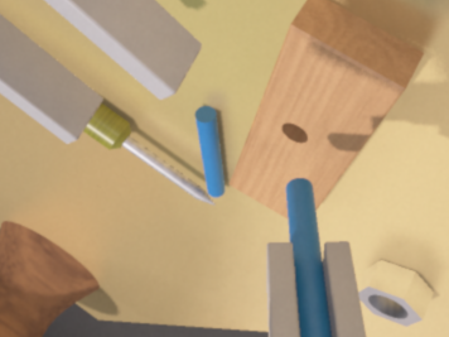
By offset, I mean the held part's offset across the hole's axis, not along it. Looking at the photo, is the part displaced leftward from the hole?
No
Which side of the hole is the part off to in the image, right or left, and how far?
Right, 6 mm
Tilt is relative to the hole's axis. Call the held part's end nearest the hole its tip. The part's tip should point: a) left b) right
b
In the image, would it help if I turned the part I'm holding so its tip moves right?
Yes
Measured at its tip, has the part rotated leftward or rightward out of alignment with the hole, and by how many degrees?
Leftward, 21°
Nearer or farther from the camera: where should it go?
farther
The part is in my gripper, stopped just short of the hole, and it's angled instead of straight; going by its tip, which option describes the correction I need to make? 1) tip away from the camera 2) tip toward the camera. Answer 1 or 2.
2
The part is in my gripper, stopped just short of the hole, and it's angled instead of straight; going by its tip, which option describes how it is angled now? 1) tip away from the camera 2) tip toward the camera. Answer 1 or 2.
1
